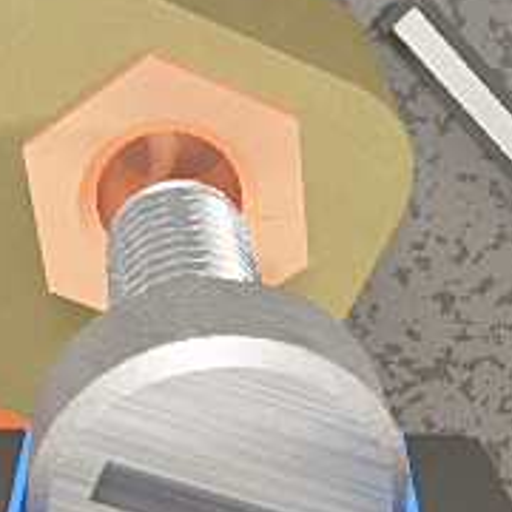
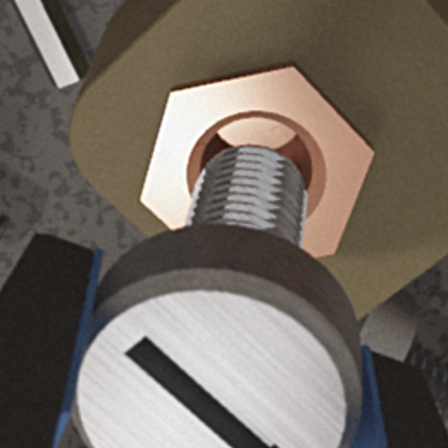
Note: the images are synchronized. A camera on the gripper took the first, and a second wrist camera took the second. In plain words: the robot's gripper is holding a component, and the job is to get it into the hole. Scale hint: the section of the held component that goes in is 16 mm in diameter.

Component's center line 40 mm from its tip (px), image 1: (209, 439)
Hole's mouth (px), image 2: (255, 176)
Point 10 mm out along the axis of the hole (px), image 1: (168, 244)

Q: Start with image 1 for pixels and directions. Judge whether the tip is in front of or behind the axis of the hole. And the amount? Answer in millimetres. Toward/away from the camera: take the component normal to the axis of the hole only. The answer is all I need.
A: Behind, 0.8 mm
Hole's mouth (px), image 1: (169, 208)
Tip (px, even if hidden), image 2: (251, 193)

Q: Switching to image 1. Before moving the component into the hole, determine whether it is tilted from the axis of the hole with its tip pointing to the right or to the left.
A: Left
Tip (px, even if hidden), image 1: (177, 244)
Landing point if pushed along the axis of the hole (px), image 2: (252, 169)
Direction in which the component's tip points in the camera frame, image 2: [0.09, -0.50, 0.86]
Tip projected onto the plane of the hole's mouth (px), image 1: (177, 215)

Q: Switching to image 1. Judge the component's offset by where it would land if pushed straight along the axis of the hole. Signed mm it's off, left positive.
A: -0.9 mm

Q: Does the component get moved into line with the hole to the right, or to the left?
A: left
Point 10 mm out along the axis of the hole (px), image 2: (255, 207)

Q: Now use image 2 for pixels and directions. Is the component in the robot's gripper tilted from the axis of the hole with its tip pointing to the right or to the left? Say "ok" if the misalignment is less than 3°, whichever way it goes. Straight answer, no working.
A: Right

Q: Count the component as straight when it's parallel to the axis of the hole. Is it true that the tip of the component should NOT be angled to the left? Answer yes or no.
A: no
